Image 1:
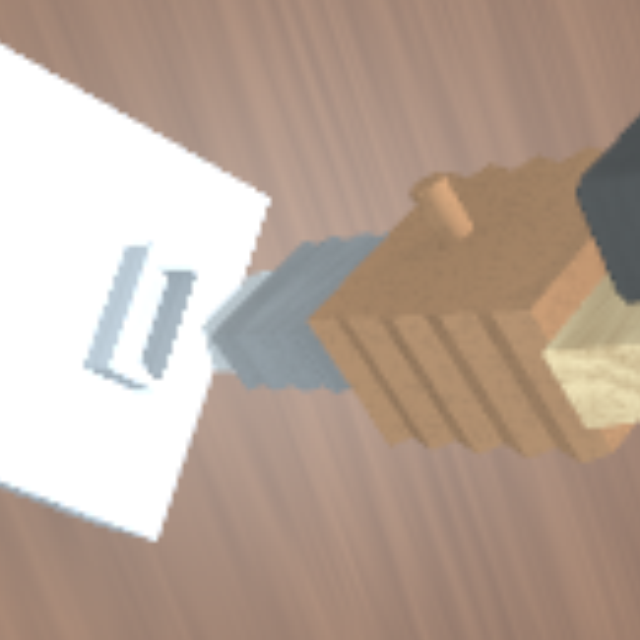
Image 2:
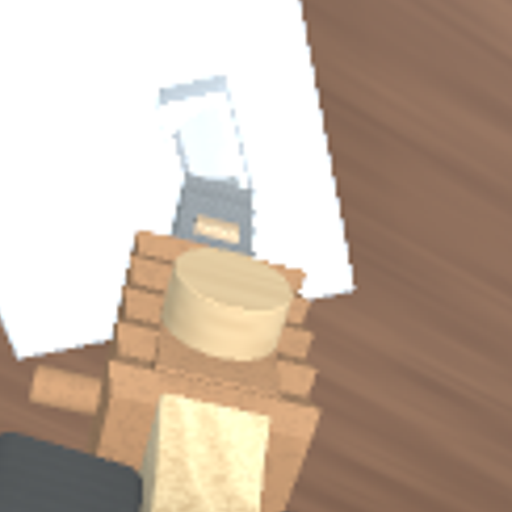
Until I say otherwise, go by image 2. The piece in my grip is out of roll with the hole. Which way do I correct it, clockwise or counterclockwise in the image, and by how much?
Counterclockwise, by 28°.

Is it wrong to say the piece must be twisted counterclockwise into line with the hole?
No
